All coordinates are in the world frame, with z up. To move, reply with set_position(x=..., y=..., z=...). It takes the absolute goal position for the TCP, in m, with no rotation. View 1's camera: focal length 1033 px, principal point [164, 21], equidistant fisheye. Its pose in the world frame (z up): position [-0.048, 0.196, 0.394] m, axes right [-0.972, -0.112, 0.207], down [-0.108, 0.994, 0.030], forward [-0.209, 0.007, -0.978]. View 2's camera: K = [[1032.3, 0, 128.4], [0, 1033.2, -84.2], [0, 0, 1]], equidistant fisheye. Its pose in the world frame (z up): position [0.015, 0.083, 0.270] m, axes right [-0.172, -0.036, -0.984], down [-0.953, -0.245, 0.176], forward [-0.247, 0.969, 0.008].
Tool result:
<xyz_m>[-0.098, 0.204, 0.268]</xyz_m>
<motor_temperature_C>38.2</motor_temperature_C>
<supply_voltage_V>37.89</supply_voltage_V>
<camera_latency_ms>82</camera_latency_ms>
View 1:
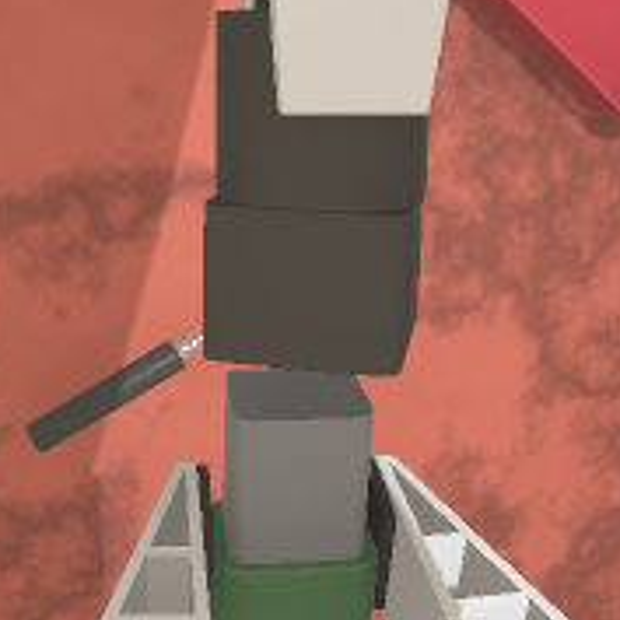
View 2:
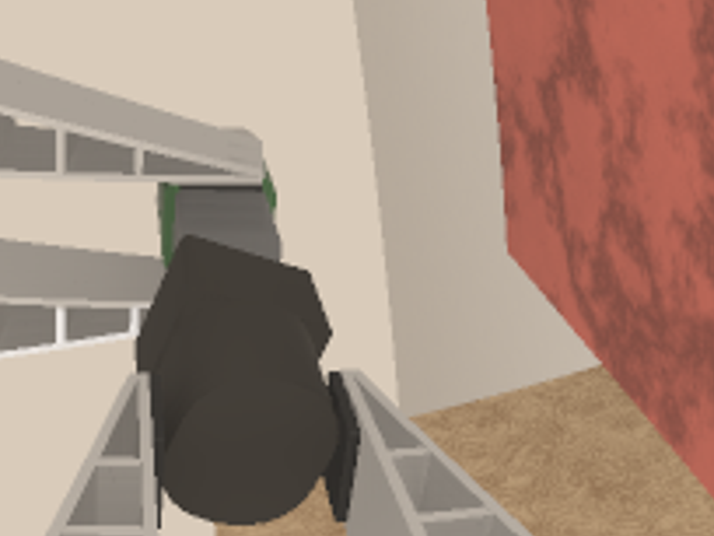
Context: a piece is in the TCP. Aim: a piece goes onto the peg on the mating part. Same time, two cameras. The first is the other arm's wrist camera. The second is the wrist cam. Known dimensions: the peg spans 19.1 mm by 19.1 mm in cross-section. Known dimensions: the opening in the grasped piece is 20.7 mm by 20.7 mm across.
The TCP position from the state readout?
[-0.098, 0.204, 0.268]
